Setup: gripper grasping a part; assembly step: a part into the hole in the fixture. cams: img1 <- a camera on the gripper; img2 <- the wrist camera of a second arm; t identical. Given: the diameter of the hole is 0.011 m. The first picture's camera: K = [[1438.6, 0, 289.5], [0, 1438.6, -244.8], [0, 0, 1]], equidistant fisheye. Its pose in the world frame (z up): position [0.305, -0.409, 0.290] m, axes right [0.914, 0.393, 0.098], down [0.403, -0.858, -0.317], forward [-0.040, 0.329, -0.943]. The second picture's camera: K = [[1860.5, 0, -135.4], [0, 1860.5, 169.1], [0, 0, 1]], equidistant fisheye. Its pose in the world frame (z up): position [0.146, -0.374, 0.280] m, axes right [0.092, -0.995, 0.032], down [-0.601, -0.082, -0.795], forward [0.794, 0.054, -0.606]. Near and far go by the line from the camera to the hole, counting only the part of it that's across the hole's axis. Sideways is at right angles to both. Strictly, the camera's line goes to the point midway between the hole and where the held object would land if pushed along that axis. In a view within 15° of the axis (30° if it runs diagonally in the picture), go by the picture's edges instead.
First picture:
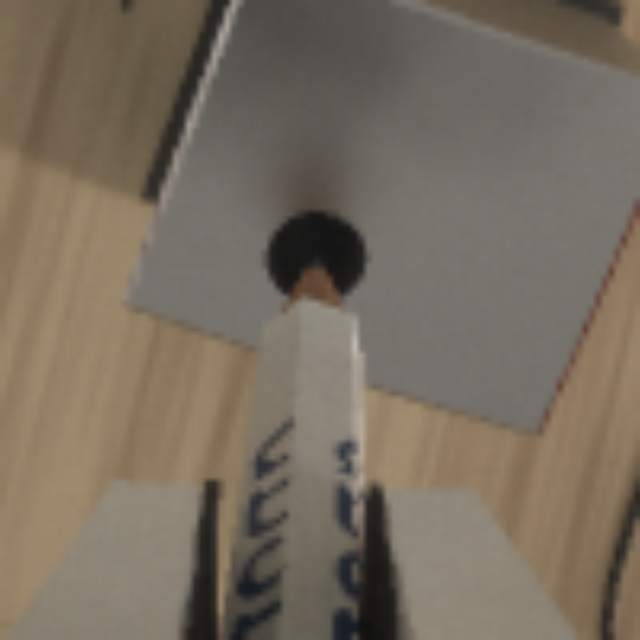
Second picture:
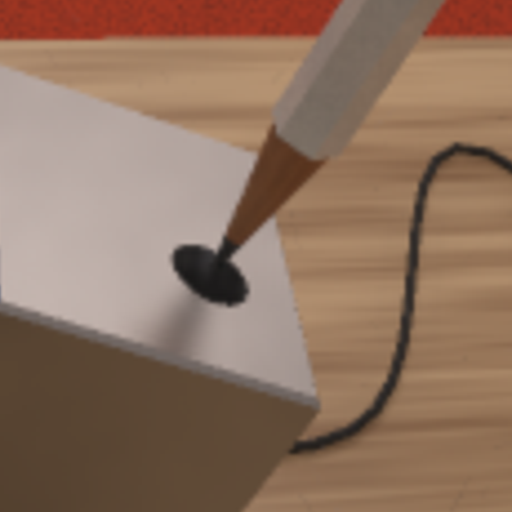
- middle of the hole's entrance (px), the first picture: (316, 258)
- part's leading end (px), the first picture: (316, 261)
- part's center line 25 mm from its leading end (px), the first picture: (311, 353)
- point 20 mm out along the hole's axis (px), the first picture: (316, 328)
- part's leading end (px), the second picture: (214, 268)
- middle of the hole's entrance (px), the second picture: (210, 274)
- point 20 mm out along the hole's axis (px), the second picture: (288, 156)
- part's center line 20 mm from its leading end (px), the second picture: (293, 151)
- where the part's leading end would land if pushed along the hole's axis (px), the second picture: (210, 274)
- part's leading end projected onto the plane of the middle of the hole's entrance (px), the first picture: (316, 258)
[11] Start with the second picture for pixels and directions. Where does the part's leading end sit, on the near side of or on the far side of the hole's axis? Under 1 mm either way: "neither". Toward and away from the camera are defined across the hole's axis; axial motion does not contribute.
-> neither
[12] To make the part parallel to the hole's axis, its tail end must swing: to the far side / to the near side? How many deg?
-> 1 degree to the far side
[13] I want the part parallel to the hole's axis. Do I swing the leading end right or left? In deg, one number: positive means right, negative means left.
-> 1
